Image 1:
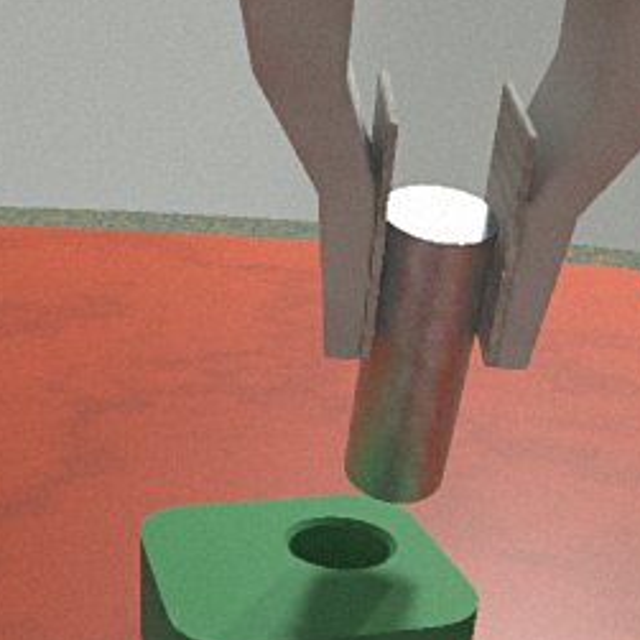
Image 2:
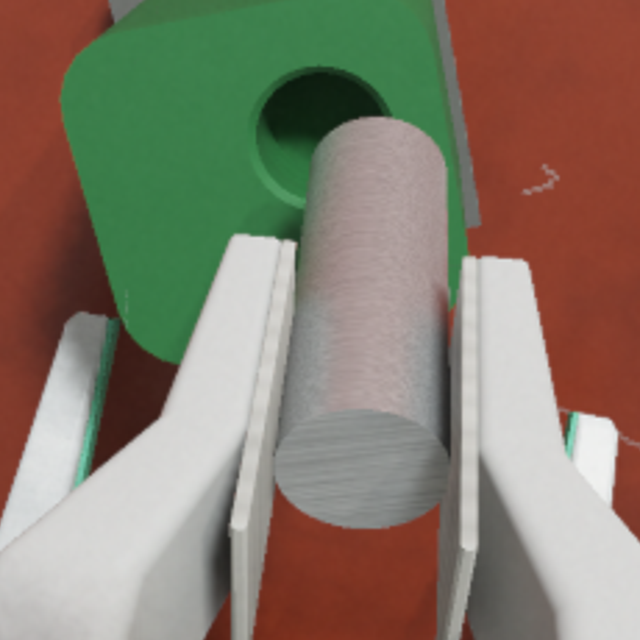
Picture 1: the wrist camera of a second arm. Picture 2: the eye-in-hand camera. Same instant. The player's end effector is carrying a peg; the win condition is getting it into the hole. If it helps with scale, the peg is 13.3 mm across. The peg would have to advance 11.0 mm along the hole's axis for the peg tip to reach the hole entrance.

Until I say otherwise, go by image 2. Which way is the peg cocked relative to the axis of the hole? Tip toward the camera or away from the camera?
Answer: Toward
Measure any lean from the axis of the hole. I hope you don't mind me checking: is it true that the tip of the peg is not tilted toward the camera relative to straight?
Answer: No
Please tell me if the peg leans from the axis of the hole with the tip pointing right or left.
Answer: Left
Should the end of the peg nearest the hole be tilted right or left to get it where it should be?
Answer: right
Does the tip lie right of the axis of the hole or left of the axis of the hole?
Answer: Right
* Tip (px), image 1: [393, 469]
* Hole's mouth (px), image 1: [340, 542]
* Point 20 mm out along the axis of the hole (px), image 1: [351, 403]
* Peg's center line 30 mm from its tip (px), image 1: [430, 274]
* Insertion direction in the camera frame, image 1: [-0.07, 0.92, 0.38]
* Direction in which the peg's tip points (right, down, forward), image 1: [-0.10, 0.75, 0.65]
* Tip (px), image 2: [377, 175]
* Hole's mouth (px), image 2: [321, 140]
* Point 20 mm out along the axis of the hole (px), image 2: [305, 199]
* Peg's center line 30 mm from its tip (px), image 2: [366, 394]
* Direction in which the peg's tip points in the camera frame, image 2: [0.04, -0.66, 0.75]
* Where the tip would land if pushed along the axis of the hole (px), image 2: [381, 144]
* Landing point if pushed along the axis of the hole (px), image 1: [385, 543]
